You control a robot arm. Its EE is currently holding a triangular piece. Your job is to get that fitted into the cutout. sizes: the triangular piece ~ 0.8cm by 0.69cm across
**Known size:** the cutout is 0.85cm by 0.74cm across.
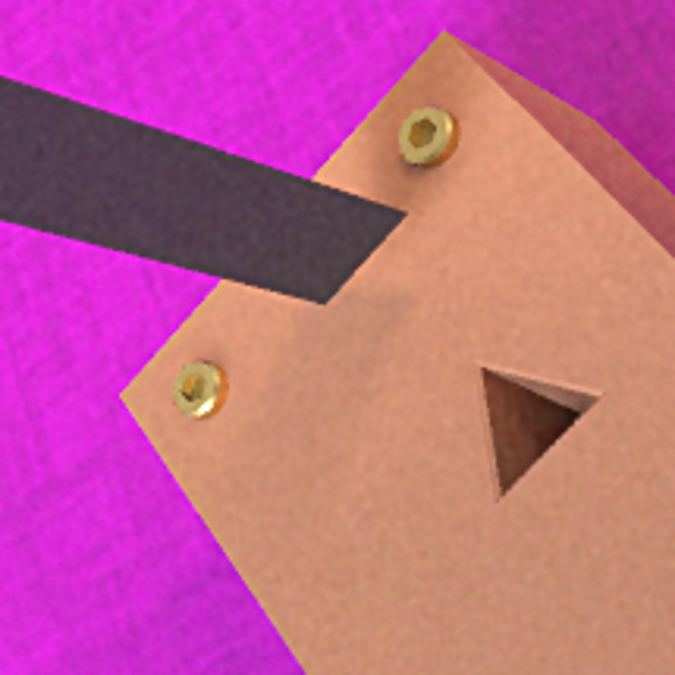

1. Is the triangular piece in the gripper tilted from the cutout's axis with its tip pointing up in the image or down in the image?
Up
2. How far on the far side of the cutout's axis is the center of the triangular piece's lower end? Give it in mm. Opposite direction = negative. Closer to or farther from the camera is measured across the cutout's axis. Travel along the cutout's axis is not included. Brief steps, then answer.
Tip at [343, 235], cutout at [523, 418]
Gap along the axis ≈ 6.2 mm
Pushed straight in, it lands at [400, 264]
Its miss has a component of 178.3 px away from the camera
Scale that way ≈ 13.29 px/mm
Offset = 178.3 / 13.29 = 13.4 mm
=> 13.4
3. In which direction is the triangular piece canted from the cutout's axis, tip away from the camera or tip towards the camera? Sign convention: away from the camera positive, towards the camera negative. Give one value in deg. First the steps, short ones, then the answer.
If it were straight, the triangular piece would be seen about 41° from end-on
It's seen about 29° from end-on
Its back end leans 41 - 29 = 12° towards the camera, so its tip points away from the camera
=> 12
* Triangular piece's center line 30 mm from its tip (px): [83, 155]
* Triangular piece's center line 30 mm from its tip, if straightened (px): [21, 75]
